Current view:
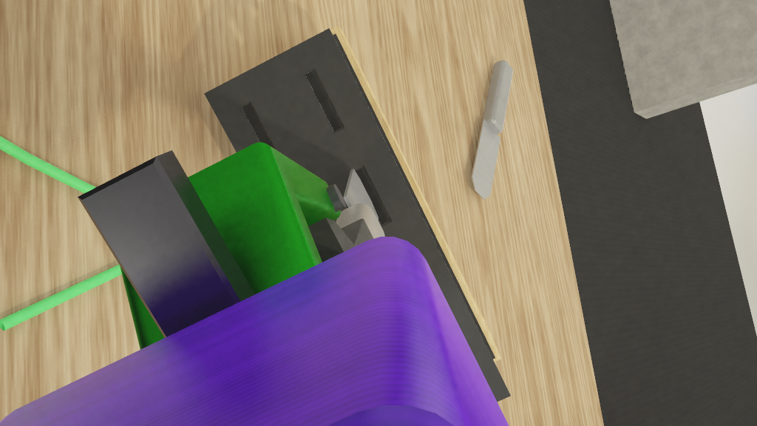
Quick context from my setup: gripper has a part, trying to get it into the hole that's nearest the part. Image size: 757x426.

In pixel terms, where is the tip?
[365, 190]

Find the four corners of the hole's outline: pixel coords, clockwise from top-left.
[354, 171], [363, 167], [390, 221], [381, 225]

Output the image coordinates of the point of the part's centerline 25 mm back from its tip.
[363, 201]

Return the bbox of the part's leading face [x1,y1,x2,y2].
[358, 178, 371, 202]

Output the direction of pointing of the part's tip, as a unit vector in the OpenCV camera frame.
[0.00, -0.23, 0.97]

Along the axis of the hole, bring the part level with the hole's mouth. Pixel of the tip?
[365, 190]

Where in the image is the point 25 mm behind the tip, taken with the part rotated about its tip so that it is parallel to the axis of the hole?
[363, 201]

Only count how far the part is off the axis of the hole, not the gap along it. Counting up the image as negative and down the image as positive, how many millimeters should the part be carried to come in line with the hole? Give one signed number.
+3 mm

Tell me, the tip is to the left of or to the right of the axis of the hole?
left

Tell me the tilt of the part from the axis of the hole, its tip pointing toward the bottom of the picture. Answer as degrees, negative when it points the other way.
0

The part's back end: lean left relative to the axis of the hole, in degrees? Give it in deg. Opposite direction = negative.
0
